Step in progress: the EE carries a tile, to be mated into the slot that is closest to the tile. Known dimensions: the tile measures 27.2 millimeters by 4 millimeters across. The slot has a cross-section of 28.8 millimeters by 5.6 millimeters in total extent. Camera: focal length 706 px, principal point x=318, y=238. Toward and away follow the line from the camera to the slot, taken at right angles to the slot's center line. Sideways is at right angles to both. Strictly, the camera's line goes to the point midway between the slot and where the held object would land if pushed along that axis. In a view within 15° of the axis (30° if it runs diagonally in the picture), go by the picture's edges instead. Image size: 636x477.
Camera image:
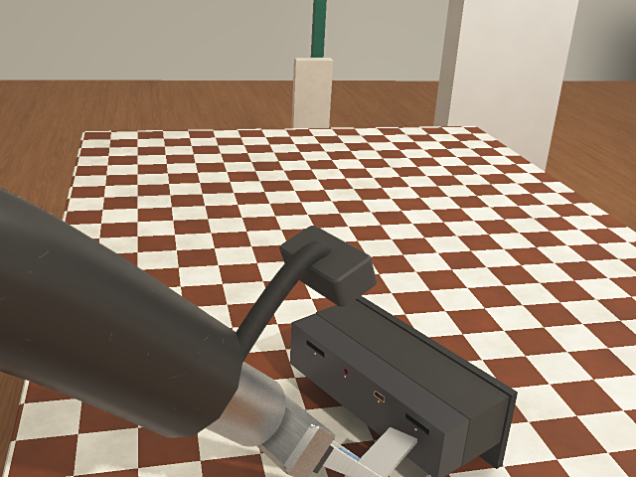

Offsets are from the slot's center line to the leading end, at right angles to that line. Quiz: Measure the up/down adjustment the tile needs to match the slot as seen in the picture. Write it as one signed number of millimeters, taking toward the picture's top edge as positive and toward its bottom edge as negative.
+2.5 mm

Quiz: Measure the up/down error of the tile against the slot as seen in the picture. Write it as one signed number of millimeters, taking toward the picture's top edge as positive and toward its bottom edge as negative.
-2.5 mm

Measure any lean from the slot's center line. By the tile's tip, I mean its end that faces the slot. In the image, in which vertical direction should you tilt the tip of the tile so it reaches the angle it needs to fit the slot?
Down

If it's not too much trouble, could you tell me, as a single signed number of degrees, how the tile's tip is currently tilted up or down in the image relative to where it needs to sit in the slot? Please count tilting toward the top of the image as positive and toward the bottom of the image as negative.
+13°

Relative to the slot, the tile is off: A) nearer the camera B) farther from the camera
B

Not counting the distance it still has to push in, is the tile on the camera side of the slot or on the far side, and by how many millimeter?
On the far side, 9.2 mm.

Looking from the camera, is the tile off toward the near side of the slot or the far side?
Far side

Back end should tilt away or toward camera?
away

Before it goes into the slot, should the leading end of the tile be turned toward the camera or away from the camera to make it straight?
toward

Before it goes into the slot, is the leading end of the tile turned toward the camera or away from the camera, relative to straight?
away
